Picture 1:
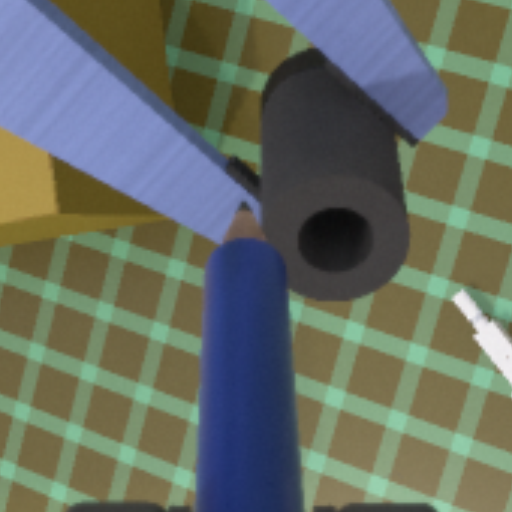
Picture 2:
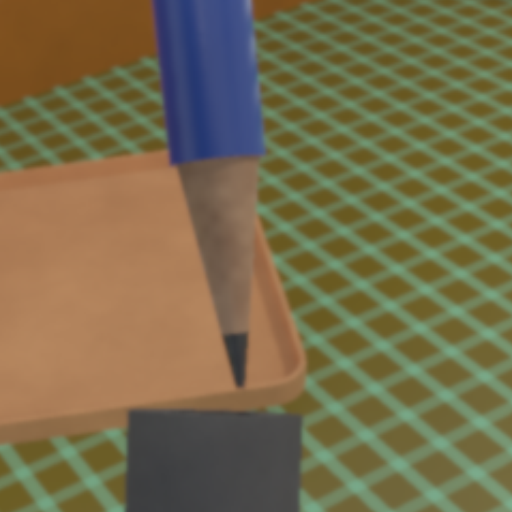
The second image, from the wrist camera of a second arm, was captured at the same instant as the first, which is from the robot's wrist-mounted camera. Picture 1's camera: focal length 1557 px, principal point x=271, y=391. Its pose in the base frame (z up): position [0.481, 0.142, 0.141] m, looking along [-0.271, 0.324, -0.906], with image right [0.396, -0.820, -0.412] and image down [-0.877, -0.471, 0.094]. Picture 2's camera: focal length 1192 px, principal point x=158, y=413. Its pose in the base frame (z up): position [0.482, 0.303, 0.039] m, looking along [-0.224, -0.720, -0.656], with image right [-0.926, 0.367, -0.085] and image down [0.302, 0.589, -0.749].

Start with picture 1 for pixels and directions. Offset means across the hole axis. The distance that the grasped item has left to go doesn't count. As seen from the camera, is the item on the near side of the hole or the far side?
near

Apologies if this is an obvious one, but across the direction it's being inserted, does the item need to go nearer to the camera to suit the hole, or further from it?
further

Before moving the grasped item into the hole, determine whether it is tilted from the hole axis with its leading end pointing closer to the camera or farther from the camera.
Farther

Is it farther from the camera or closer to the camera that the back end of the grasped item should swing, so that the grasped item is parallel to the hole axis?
Farther

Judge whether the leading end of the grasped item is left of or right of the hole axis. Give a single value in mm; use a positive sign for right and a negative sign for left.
-11.6

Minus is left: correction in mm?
11.6 mm

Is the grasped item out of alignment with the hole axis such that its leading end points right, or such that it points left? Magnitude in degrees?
1 degree left
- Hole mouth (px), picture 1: x=335, y=240
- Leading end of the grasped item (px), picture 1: x=244, y=204
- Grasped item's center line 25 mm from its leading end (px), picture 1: x=245, y=285
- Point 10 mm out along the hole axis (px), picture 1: x=339, y=283
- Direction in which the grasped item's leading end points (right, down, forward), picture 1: [-0.02, -0.47, 0.88]
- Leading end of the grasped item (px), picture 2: x=240, y=388
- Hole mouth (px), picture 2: x=214, y=412
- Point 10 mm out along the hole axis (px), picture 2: x=217, y=322
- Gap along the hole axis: 3.0 mm
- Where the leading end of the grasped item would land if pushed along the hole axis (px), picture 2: x=239, y=417
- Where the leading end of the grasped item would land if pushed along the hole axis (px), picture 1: x=244, y=192

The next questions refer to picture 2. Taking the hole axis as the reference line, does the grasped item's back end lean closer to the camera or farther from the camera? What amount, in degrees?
6 degrees closer
